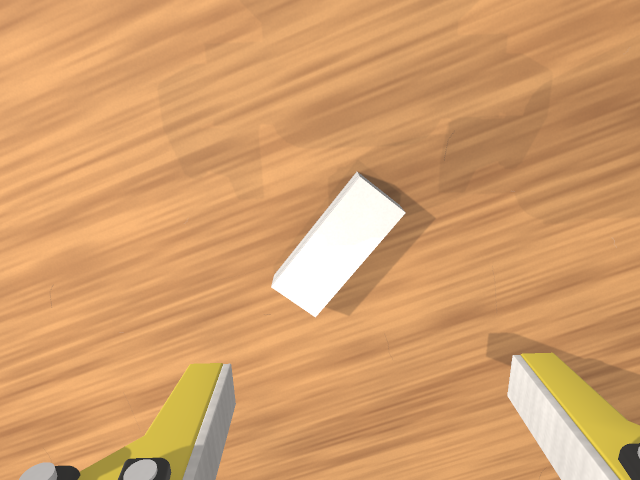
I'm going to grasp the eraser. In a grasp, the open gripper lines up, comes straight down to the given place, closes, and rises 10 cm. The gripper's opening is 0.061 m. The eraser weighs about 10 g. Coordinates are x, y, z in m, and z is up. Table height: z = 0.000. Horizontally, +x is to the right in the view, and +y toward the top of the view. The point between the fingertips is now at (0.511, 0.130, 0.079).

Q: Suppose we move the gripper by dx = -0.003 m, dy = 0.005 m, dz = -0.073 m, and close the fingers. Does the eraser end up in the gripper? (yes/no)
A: yes

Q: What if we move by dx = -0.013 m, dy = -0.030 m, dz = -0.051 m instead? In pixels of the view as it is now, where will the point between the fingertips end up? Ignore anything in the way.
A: (313, 360)
